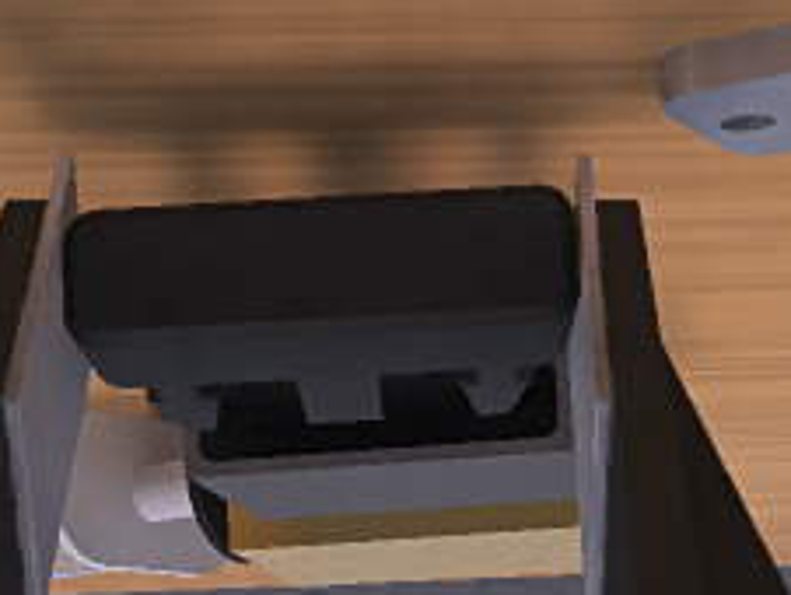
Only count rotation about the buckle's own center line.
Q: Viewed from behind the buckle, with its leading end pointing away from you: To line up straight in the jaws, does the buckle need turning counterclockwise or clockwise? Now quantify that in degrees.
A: Clockwise, 3 degrees
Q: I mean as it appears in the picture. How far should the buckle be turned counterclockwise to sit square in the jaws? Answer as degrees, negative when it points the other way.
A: -3
